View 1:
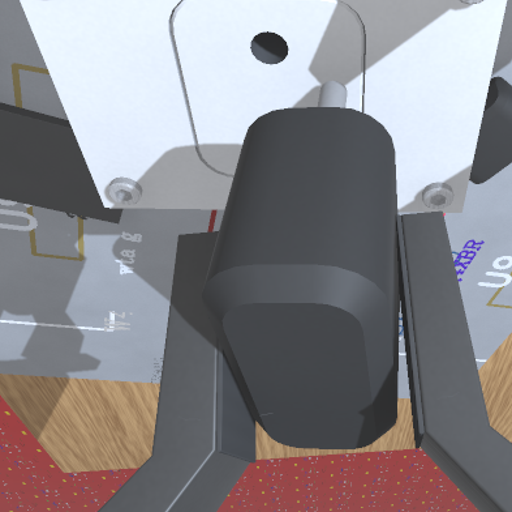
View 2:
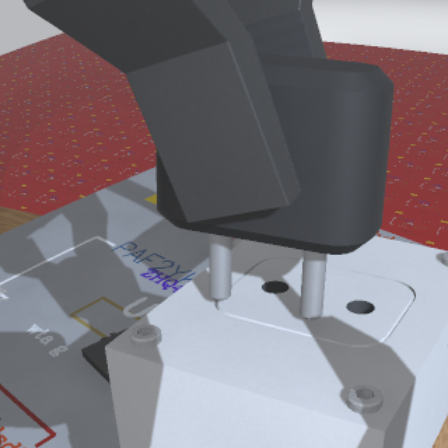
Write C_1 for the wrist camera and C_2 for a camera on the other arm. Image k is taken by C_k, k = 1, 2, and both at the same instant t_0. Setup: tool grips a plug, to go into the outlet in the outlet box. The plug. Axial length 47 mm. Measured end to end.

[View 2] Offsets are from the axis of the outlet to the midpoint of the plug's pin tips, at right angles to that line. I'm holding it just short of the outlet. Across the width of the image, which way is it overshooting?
To the left.

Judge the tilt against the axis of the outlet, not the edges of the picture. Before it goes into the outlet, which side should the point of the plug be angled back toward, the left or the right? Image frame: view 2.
It should be angled back toward the right.

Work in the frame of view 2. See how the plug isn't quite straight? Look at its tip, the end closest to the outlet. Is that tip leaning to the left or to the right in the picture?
Left

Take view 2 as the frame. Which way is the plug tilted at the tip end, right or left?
Left

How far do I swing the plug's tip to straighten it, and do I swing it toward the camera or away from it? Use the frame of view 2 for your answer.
2.8°, away from the camera

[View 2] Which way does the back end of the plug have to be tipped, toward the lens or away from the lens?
Toward the lens

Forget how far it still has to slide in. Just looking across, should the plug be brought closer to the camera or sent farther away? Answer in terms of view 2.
farther away

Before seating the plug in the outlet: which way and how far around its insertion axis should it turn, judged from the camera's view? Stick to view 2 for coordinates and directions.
clockwise 5.6°
